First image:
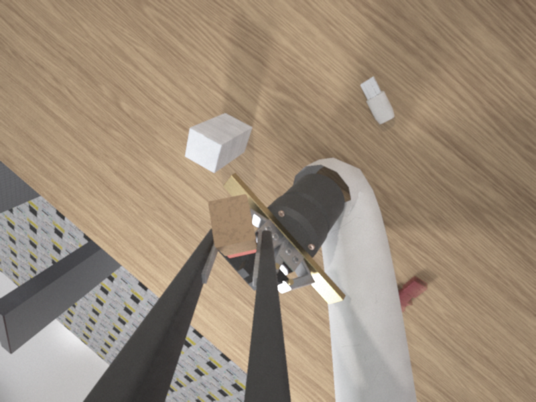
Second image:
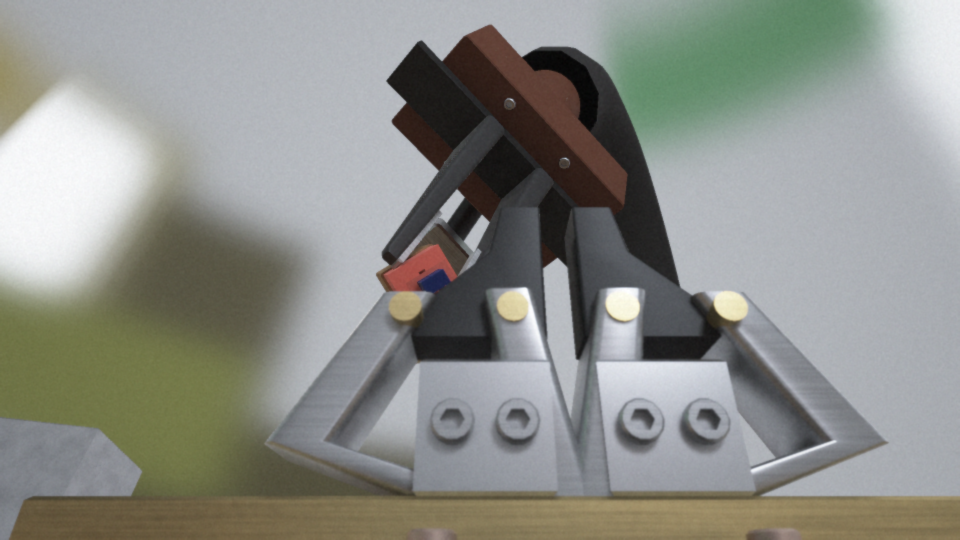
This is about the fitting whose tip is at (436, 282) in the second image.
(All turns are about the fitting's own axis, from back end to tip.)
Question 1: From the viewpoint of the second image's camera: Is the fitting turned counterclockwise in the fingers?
No
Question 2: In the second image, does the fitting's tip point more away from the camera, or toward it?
Toward
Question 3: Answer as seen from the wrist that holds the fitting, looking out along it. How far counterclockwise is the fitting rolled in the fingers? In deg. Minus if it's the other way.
15
